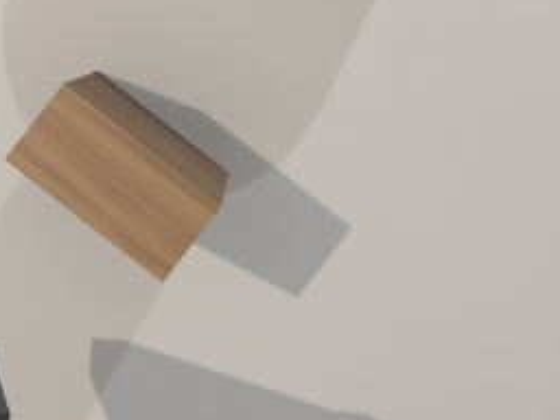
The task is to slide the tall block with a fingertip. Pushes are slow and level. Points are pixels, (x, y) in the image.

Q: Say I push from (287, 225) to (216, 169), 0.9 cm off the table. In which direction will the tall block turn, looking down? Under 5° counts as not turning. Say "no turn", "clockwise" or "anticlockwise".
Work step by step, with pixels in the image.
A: In the image, it goes mostly left.
The center of mass is at (127, 166). Projected to the push's height, it's at (135, 156).
The push's line passes above the center of mass.
Pushing left, above the center of mass, turns it counterclockwise.
Answer: anticlockwise
